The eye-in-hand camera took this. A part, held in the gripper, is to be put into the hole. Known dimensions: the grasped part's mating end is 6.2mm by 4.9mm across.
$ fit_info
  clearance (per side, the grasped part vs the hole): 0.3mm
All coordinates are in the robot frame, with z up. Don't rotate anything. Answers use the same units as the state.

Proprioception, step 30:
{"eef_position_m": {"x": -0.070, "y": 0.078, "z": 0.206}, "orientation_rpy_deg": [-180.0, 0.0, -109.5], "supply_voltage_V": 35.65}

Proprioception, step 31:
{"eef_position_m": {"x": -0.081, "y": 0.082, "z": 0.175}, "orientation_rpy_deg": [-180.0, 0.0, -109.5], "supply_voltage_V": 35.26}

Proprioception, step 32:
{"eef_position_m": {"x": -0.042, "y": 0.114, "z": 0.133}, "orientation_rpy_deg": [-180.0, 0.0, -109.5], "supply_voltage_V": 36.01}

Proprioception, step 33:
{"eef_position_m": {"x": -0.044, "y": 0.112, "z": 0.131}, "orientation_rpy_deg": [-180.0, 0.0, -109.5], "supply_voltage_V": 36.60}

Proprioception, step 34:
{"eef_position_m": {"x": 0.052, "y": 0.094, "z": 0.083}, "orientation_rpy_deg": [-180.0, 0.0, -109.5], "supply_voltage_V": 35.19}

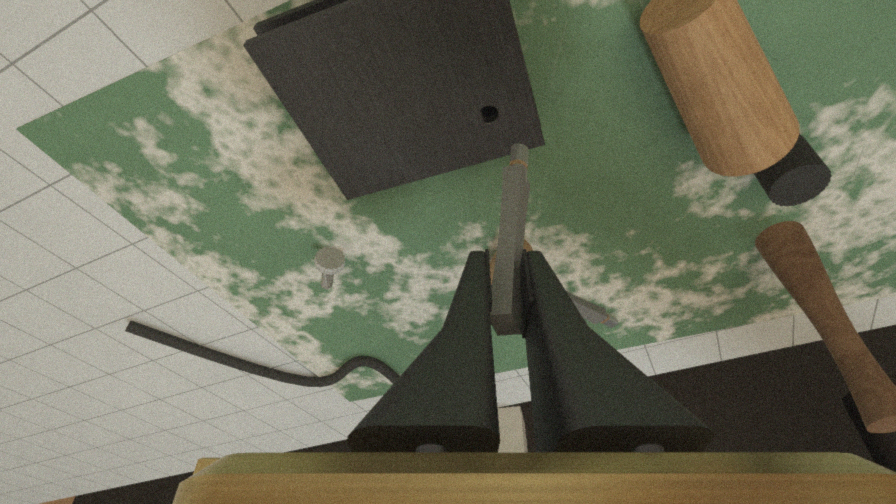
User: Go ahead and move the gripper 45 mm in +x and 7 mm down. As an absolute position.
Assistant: {"x": 0.097, "y": 0.094, "z": 0.076}
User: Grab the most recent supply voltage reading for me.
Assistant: 35.19 V
